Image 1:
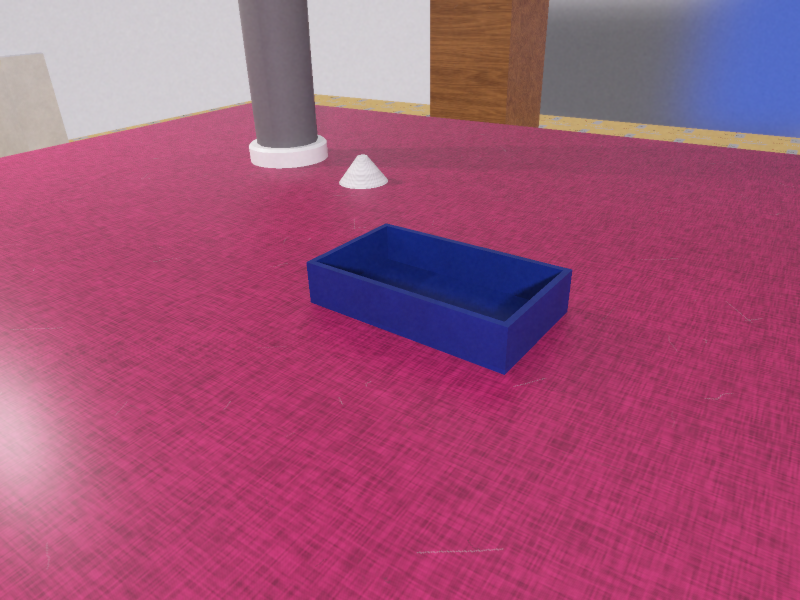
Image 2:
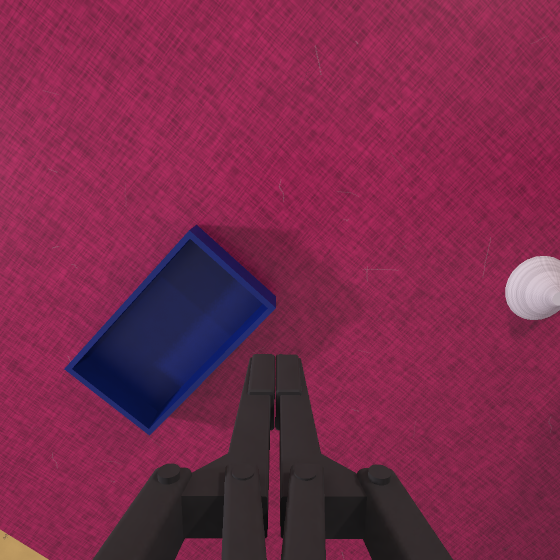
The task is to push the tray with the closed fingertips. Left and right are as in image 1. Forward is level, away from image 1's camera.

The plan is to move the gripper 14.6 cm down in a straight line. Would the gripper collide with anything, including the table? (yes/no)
no
